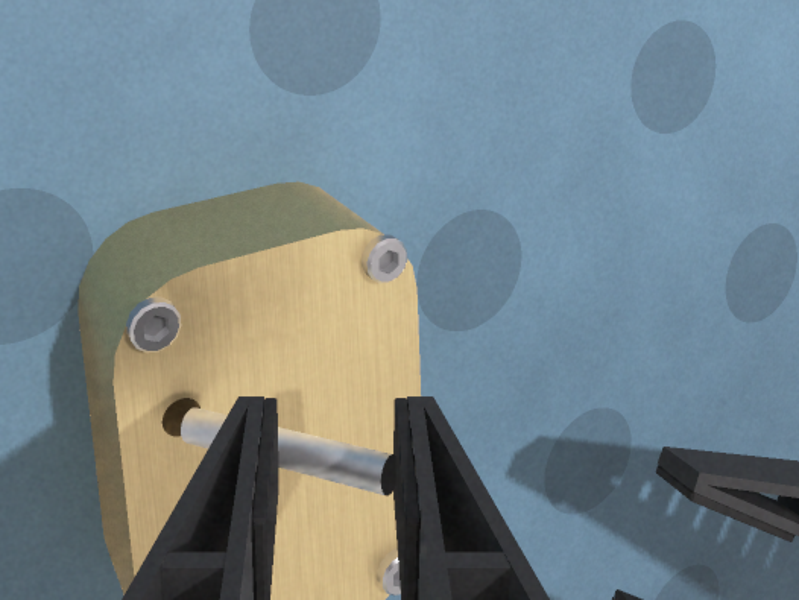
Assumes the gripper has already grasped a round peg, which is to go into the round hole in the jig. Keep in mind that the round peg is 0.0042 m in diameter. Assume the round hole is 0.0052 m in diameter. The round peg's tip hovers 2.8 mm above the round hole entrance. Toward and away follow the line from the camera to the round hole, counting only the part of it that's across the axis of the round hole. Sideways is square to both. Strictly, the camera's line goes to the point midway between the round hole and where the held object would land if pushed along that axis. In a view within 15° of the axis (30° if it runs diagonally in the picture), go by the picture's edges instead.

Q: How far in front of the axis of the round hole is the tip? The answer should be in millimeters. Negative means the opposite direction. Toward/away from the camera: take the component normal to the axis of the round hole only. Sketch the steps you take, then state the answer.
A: Tip at (191, 425), round hole at (181, 417)
Gap along the axis ≈ 2.8 mm
Pushed straight in, it lands at (185, 413)
Its miss has a component of 1.0 px toward the viewer
Scale that way ≈ 6.51 px/mm
Offset = 1.0 / 6.51 = 0.2 mm
So: 0.2
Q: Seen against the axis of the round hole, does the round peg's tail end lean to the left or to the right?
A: Right
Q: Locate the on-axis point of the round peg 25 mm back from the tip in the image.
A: (364, 468)
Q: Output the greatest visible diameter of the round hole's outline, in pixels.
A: 43 px
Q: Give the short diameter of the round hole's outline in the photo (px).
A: 33 px
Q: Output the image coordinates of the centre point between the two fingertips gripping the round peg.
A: (335, 441)
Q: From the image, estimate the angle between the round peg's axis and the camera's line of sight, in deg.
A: 53°
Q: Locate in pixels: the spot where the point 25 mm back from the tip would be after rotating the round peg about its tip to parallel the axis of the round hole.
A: (269, 557)
